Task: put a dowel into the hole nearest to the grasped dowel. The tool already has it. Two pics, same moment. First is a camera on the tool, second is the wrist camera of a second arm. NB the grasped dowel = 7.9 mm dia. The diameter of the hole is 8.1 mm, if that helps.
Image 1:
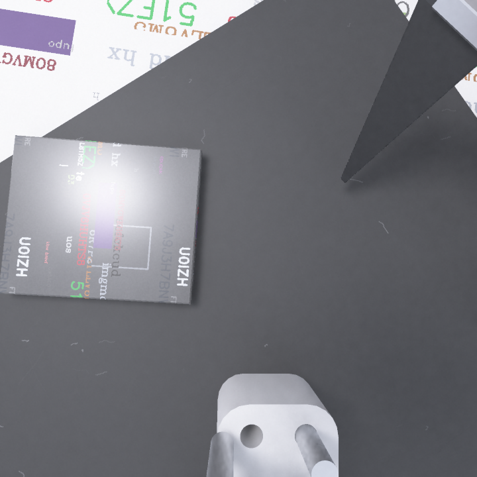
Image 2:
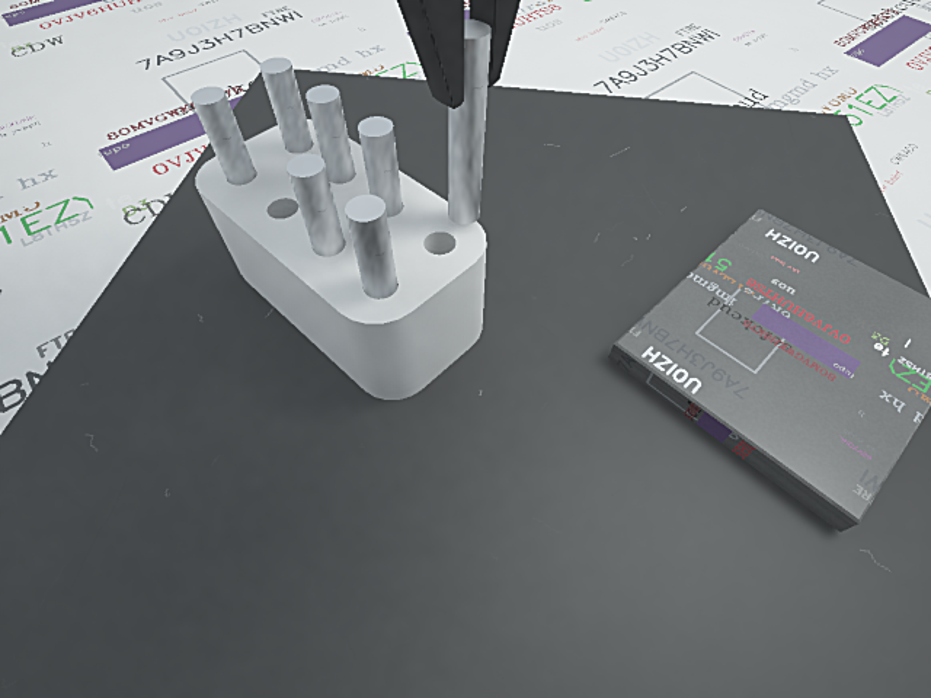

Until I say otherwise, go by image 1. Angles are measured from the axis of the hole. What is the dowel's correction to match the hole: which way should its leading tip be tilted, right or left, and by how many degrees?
Left, 2 degrees
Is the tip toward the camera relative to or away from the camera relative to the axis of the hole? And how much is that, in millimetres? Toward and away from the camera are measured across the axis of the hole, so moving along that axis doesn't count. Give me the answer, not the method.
0 mm
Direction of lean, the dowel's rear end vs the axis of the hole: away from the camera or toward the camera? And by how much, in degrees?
0°
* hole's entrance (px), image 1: (251, 436)
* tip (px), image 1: (222, 443)
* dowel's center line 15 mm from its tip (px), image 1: (220, 468)
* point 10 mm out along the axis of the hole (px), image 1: (254, 451)
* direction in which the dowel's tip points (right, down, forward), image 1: [-0.01, 0.06, 1.00]
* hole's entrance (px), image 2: (439, 243)
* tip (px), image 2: (463, 214)
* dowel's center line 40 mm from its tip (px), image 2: (469, 48)
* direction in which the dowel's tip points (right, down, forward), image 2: [-0.03, 0.59, 0.81]
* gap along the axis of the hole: 2 mm
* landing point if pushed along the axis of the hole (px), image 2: (463, 219)
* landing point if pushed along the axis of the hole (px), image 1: (222, 441)
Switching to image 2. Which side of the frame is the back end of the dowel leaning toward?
Right
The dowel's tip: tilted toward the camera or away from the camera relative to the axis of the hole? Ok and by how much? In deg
toward, 1°
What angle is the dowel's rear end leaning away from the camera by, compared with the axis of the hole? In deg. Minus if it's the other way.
1
